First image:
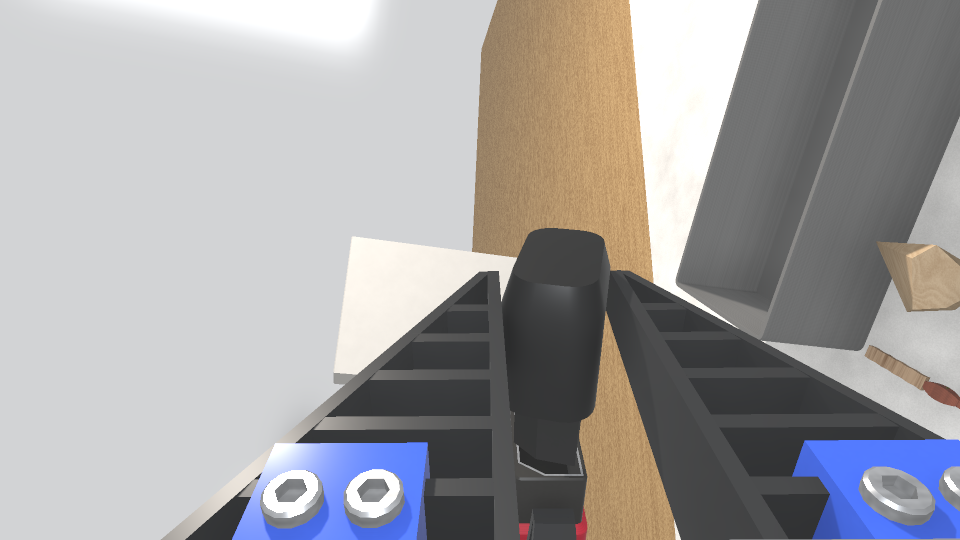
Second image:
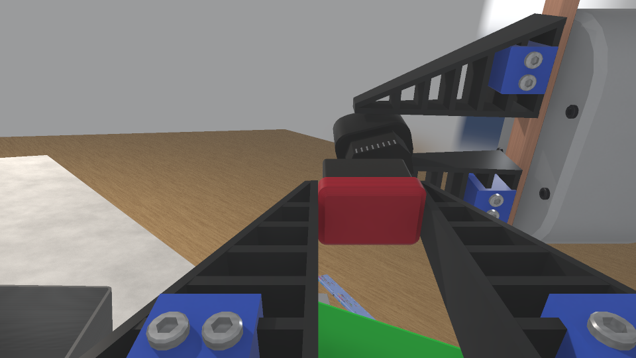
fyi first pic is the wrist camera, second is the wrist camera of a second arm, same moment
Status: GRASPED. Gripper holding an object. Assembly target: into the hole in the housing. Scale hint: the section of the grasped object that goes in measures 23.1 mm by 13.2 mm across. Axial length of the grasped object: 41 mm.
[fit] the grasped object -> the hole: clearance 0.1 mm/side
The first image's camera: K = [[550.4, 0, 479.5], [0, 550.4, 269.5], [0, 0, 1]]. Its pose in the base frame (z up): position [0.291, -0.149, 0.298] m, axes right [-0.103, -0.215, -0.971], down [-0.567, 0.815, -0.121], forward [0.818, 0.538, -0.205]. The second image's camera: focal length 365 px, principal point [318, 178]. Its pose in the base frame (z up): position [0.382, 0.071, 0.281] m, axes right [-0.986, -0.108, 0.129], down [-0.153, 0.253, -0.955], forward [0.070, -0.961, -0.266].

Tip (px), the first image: [550, 422]
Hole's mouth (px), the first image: [545, 436]
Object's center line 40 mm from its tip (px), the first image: [560, 260]
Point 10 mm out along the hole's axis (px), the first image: [548, 404]
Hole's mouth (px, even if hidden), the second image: [361, 180]
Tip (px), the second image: [379, 165]
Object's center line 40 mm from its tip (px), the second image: [366, 127]
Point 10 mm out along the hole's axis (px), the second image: [358, 167]
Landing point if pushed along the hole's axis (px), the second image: [384, 179]
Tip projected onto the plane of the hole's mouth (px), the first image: [547, 459]

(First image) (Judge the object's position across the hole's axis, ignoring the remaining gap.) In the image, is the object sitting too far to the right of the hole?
Yes

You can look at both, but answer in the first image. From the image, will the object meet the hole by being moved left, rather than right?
Yes

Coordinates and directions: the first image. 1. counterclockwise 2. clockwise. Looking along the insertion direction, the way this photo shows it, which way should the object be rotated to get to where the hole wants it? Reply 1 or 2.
1

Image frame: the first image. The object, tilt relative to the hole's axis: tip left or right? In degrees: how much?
Right, 0.7°

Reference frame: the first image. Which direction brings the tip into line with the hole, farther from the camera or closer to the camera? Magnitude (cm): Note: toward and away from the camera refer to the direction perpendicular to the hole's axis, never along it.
Farther, 0.75 cm

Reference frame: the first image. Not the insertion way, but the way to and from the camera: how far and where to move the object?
7.5 mm farther from the camera
